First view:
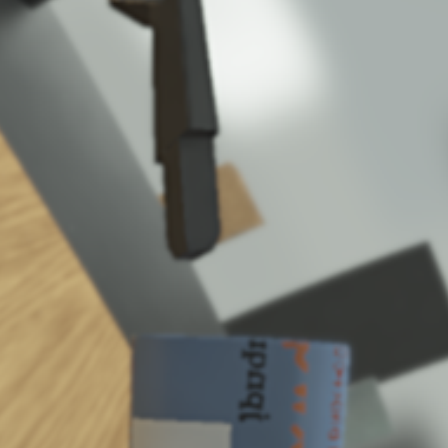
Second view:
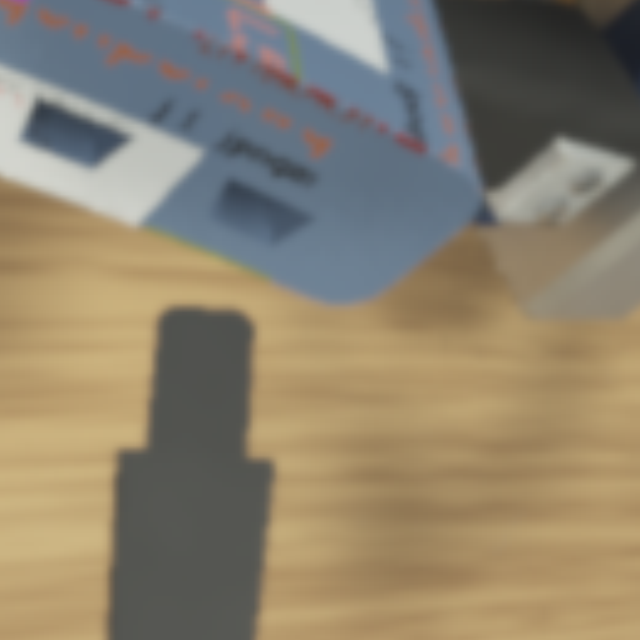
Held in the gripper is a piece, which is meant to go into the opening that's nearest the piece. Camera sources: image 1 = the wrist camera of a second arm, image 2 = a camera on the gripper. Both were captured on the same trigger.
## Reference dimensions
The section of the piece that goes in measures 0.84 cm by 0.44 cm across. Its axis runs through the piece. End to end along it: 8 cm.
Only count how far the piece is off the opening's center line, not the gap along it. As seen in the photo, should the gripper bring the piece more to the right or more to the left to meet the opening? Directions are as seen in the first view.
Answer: It should bring it more to the right.

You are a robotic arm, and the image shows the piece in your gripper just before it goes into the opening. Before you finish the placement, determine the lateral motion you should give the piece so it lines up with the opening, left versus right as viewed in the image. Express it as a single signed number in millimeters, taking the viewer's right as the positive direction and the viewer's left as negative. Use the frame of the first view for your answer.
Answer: +3.1 mm

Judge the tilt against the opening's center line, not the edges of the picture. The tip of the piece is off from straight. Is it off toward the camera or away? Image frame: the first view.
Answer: toward

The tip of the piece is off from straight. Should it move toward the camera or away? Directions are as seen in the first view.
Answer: away

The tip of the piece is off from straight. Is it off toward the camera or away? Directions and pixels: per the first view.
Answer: toward

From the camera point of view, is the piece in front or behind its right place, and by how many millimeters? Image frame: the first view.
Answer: Behind, 4.2 mm

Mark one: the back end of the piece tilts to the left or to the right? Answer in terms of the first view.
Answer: left
